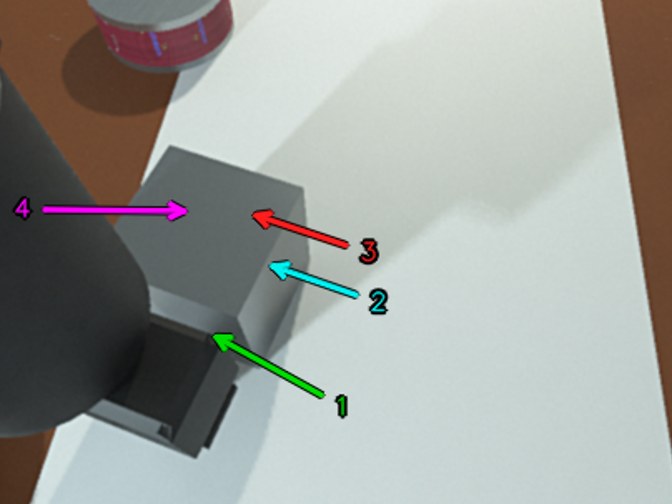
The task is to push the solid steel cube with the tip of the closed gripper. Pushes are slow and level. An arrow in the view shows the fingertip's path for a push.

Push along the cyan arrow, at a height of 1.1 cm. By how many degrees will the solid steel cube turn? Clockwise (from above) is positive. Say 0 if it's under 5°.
-20
